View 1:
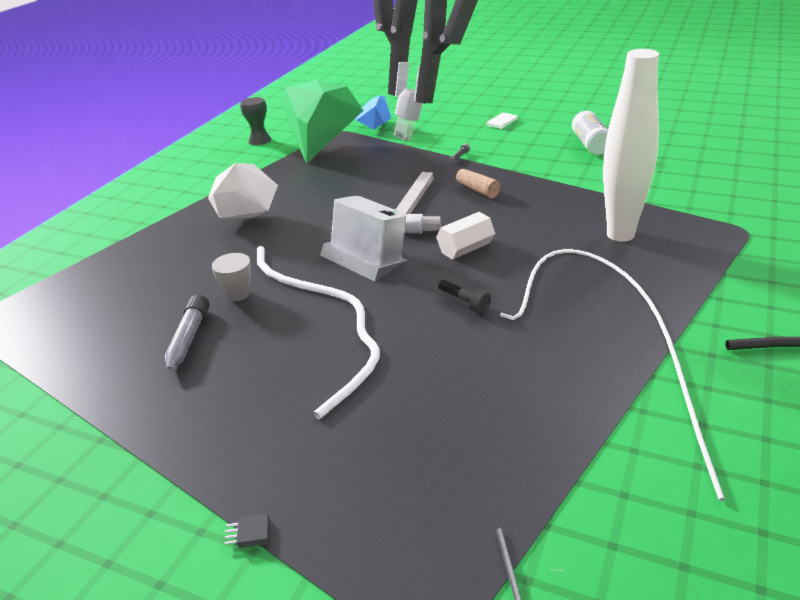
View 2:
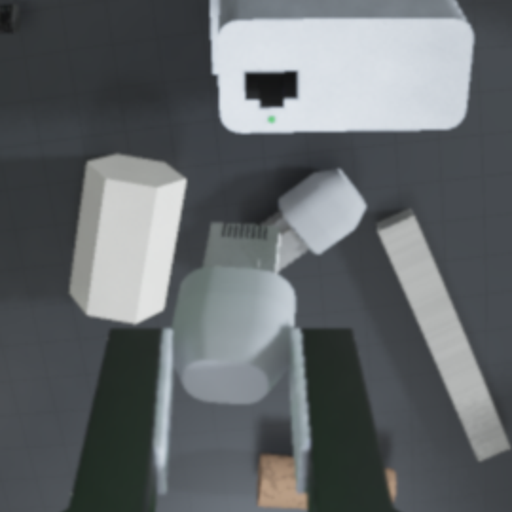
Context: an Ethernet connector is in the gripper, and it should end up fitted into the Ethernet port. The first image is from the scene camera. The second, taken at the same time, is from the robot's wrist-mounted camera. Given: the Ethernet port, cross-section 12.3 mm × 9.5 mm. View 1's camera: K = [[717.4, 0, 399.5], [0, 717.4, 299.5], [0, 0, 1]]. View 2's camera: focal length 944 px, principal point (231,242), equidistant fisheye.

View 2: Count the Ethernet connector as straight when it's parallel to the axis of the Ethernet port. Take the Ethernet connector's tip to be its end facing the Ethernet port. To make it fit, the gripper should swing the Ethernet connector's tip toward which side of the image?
Left
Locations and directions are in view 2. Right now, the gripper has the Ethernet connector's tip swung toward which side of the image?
Right
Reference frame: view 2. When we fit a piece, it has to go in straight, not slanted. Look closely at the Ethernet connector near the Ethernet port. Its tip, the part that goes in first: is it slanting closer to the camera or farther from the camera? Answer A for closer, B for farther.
A
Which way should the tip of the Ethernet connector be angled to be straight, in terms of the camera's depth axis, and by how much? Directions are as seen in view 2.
Away from the camera, 2°
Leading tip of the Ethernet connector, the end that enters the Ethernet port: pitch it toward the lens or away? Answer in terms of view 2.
Away
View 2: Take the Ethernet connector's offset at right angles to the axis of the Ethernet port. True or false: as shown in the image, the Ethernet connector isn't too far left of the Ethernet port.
False
